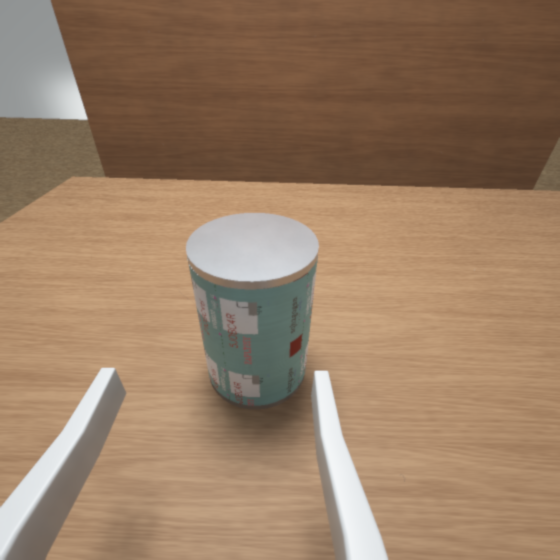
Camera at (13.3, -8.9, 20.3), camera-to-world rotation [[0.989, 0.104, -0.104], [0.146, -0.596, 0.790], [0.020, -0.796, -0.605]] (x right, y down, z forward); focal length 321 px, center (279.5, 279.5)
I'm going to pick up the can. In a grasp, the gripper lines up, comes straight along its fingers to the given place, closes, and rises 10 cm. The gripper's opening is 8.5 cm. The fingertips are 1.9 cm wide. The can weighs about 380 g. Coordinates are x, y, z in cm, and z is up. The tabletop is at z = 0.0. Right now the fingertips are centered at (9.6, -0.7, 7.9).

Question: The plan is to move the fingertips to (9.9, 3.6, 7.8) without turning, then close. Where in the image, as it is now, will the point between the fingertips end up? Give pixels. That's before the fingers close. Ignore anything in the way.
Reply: (246, 318)

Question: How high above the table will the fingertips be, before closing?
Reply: 7.8 cm

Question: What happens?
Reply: It slips out as the fingers close.

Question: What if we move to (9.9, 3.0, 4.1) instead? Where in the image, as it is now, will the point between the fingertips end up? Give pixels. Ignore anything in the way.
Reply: (247, 370)

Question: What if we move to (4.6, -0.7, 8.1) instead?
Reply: (112, 366)
